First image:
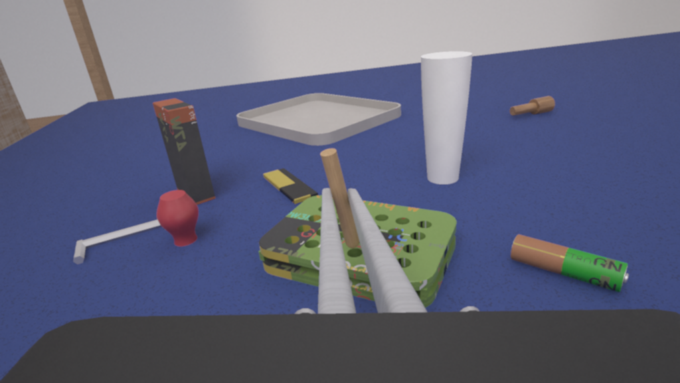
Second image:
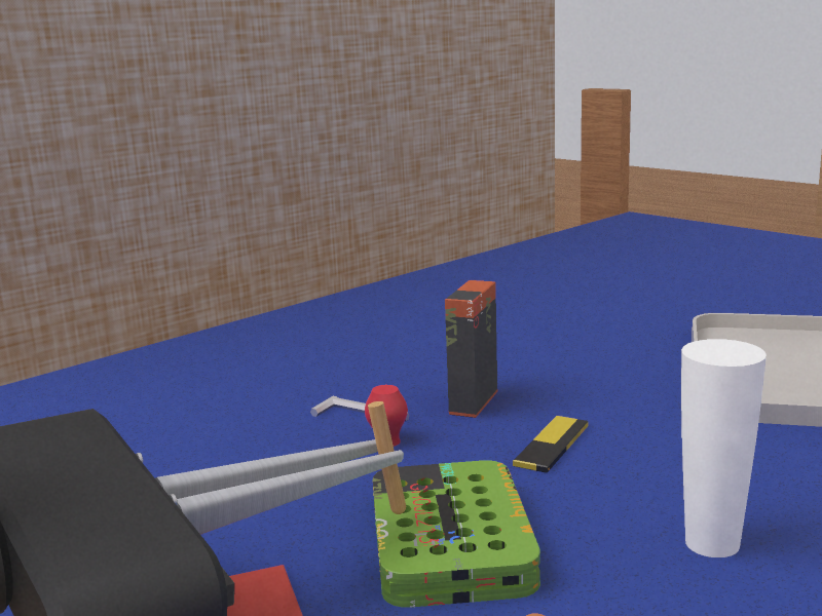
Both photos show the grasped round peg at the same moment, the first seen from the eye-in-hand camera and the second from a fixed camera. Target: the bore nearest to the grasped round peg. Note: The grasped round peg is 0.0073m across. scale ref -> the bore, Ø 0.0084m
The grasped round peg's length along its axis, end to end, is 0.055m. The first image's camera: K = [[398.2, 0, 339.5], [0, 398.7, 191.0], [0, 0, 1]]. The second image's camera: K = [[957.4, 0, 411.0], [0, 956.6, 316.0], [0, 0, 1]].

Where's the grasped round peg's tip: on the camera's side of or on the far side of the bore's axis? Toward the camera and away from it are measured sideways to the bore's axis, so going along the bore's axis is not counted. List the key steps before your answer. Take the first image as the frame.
The first image: lower end at [353, 246], bore at [354, 252]
The second image: lower end at [399, 513], bore at [404, 522]
Let g be the gap along the axis, d the offset away from the first image's camera, and s the offset to the right in the first image
s ≈ -0.3 mm
In the first image it looks 3.2 mm out along the axis: 0.83 g + 0.56 d = 3.2
In the second image it looks -2.1 mm across the axis (right is positive): 0.87 d + 0.5 s = -2.1
Solving: g = 5.4 mm, d = -2.2 mm
So: camera's side

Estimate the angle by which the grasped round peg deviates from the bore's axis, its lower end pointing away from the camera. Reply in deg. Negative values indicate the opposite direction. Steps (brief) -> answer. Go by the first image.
Lower end at [353, 246]
50 mm back along its center line: [330, 161]
If it were straight, that would be at [346, 155]
The difference has a component of 3.6 px towards the camera
At about 0.77 px/mm, that's 3.6 / 0.77 = 4.7 mm
Its rear end leans asin(4.7 / 50) = 5° that way, so its lower end points away from the camera
So: 5

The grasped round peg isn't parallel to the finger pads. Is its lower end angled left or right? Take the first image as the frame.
right

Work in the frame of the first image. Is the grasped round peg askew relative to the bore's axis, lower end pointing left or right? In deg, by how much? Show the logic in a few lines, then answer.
Lower end at [353, 246]
50 mm back along its center line: [330, 161]
If it were straight, that would be at [346, 155]
The difference has a component of 15.6 px left
At about 2.19 px/mm, that's 15.6 / 2.19 = 7.1 mm
Its rear end leans asin(7.1 / 50) = 8° that way, so its lower end points right
So: right, 8°

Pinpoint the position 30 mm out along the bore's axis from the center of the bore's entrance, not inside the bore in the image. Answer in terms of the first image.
[350, 201]

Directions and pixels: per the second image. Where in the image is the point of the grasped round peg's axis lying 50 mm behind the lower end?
[377, 413]

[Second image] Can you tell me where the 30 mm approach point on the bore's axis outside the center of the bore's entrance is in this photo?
[401, 464]

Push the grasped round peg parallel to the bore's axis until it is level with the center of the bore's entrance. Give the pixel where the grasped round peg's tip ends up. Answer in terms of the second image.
[400, 523]

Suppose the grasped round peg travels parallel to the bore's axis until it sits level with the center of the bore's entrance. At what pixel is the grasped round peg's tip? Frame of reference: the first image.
[354, 255]

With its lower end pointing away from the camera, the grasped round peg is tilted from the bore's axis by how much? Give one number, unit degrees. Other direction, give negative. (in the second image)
-4

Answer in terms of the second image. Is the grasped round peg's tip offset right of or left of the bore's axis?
left

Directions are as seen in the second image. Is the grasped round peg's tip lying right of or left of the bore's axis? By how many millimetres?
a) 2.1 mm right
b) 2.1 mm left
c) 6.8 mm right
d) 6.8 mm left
b
